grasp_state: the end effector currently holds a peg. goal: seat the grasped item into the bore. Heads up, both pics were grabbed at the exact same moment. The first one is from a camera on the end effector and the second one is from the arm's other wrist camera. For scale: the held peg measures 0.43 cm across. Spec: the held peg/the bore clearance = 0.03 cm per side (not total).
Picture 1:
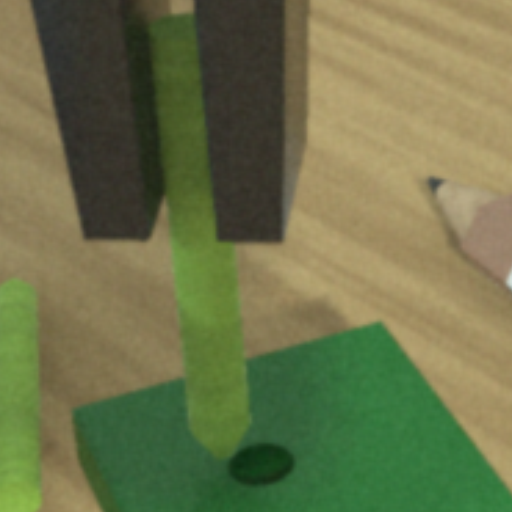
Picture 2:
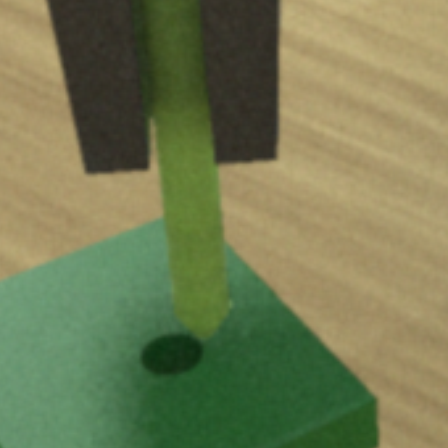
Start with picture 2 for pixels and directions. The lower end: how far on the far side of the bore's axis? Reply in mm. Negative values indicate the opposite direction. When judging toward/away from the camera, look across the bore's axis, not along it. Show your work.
Picture 2: lower end at (204, 331), bore at (172, 354)
Picture 1: lower end at (222, 452), bore at (261, 464)
Let g be the gap along the axis, d the offset away from picture 2's camera, and s the offset to the right in picture 2
s ≈ 2.7 mm
In picture 2 it looks 1.4 mm out along the axis: 0.75 g + 0.66 d - 0.01 s = 1.4
In picture 1 it looks 1.2 mm out along the axis: 0.77 g - 0.63 d + 0.08 s = 1.2
Solving: g = 1.6 mm, d = 0.4 mm
Final answer: 0.4
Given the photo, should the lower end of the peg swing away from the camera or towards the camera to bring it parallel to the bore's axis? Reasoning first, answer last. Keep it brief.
If it were straight, the peg would be seen about 49° from end-on
It's seen about 47° from end-on
Its top leans 49 - 47 = 2° towards the camera, so its lower end points away from the camera
Final answer: towards
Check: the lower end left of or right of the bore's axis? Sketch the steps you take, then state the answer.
Lower end at (204, 331), bore at (172, 354)
Gap along the axis ≈ 1.6 mm
Pushed straight in, it lands at (206, 346)
Its miss has a component of 34.7 px right
Scale that way ≈ 12.98 px/mm
Offset = 34.7 / 12.98 = 2.7 mm
Final answer: right
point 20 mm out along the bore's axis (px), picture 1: (241, 236)
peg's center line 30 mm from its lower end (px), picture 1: (187, 83)
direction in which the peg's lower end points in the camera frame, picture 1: [-0.01, 0.88, 0.47]
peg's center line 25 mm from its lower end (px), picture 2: (178, 70)
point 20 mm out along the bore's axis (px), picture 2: (148, 146)
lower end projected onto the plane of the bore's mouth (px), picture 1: (224, 468)
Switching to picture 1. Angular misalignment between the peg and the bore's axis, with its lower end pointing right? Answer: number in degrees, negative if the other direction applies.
0
